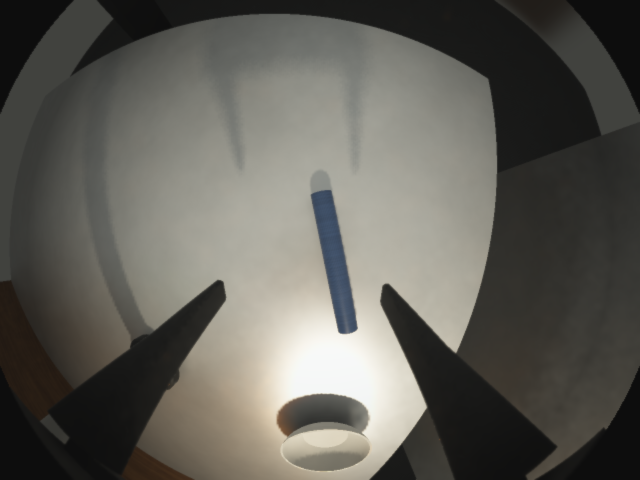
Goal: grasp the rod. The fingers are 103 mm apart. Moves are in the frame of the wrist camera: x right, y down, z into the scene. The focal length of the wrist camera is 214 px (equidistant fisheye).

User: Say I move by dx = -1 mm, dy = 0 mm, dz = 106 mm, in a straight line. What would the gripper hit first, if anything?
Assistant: The table

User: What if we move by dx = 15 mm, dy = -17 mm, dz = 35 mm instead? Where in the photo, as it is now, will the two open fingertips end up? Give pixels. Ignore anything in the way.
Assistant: (259, 260) and (387, 261)

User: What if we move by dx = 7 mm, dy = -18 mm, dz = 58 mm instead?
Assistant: (258, 256) and (371, 258)

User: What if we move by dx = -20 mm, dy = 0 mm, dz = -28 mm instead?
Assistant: (176, 297) and (357, 308)

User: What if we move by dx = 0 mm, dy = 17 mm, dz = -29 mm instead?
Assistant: (207, 329) and (393, 336)

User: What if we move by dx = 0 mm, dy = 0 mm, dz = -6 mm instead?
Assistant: (221, 291) and (383, 295)

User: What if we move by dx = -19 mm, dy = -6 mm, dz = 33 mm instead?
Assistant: (221, 272) and (346, 276)

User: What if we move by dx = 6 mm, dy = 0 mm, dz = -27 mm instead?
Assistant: (214, 301) and (405, 304)

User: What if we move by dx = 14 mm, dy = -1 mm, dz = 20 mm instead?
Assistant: (252, 284) and (391, 285)
